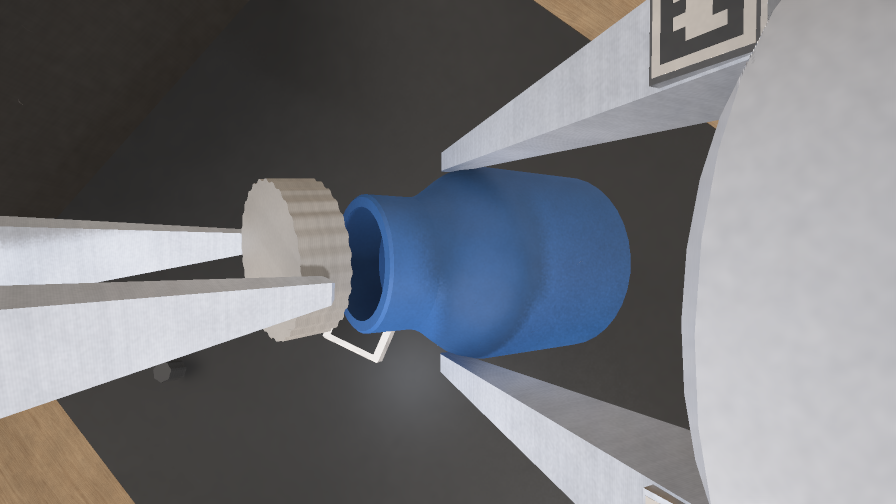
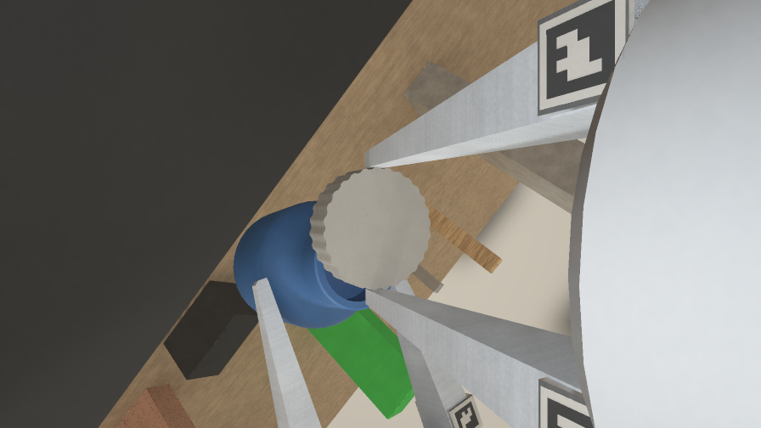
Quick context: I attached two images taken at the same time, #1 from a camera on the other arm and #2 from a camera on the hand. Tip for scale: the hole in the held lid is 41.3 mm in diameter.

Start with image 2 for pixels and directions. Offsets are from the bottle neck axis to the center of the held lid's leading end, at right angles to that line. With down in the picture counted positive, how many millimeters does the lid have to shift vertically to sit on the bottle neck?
14 mm
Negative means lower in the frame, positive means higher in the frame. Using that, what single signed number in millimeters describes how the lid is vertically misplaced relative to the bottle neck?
+14 mm
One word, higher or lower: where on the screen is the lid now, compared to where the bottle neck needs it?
higher
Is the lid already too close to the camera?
Yes
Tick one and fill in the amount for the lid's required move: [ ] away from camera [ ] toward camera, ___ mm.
Away from camera, 1 mm
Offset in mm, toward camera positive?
1 mm
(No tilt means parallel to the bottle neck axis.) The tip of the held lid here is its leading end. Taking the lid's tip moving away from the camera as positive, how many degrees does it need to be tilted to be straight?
-4°
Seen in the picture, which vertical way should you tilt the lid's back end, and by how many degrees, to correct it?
Up, 7°
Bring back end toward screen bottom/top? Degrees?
Toward screen top, 7°
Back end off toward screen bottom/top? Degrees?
Toward screen bottom, 7°
